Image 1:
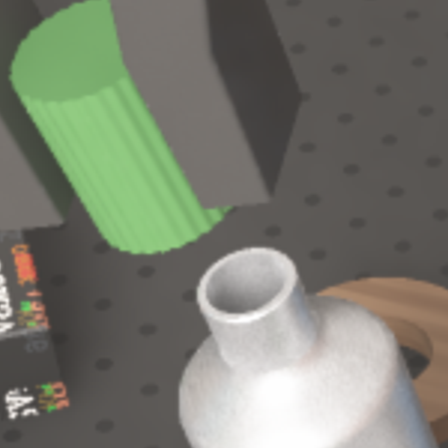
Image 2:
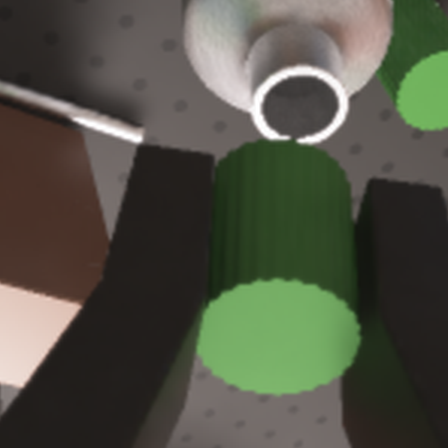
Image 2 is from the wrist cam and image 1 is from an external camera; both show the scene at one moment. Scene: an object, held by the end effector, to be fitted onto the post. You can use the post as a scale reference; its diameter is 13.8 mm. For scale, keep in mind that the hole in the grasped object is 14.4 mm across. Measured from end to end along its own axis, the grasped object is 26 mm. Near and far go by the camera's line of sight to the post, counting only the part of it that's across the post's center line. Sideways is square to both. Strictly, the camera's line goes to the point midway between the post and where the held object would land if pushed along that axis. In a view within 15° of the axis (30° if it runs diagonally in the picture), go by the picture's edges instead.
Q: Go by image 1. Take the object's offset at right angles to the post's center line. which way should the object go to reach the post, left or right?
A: right
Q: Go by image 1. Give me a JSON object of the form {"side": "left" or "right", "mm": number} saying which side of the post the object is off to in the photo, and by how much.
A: {"side": "left", "mm": 4.7}
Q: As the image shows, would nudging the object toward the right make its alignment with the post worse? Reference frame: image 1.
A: No
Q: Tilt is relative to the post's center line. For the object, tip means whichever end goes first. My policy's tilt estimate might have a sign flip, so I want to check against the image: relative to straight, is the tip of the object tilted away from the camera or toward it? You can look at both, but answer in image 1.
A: The tip is tilted toward the camera.
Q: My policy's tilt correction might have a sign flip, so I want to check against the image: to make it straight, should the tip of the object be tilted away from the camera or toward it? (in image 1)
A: The tip should be tilted away from the camera.
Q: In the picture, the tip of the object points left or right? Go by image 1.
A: right
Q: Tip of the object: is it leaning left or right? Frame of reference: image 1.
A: Right.
